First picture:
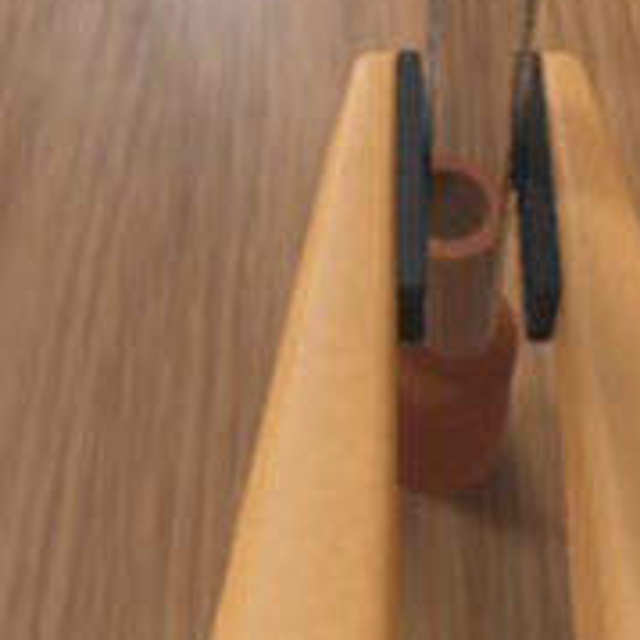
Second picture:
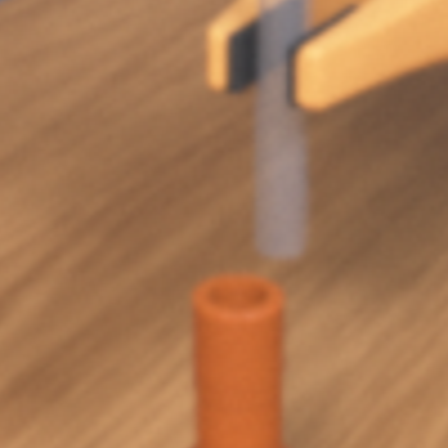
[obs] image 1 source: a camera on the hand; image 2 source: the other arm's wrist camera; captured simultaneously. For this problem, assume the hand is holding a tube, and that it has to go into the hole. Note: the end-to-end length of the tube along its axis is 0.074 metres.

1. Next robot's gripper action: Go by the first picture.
Move the tube 1.9 mm left and 16.3 mm away from the camera. Then push it straight in.
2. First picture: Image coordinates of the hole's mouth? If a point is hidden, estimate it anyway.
(447, 204)
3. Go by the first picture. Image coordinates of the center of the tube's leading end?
(455, 321)
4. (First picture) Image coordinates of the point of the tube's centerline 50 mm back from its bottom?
(478, 42)
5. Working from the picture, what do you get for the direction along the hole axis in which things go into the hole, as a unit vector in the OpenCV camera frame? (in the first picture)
[0.00, 0.64, 0.77]
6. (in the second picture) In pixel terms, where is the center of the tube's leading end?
(280, 247)
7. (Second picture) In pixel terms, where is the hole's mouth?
(238, 294)
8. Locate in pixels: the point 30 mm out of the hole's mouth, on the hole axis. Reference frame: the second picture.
(238, 126)
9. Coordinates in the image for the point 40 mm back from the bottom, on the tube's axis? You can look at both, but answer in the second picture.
(283, 24)
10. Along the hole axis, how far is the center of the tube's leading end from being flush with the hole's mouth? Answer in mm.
1.8 mm
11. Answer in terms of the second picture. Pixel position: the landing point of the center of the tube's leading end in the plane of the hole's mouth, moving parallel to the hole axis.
(280, 256)
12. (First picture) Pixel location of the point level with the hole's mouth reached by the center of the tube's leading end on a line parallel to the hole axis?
(454, 328)
